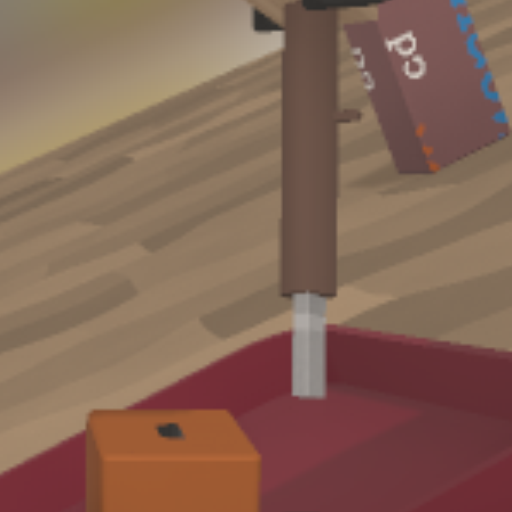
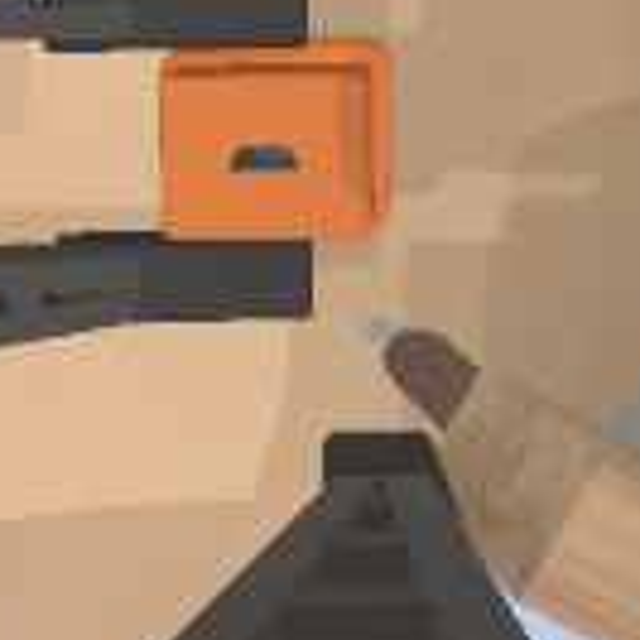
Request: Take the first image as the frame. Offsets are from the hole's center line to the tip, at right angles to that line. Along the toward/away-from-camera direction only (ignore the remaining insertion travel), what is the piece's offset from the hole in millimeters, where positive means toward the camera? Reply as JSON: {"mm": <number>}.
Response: {"mm": -14}
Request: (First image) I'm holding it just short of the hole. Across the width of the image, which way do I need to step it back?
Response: To the left.
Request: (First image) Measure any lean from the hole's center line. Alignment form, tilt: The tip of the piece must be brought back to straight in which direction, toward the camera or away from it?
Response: The tip must be brought back 16° away from the camera.
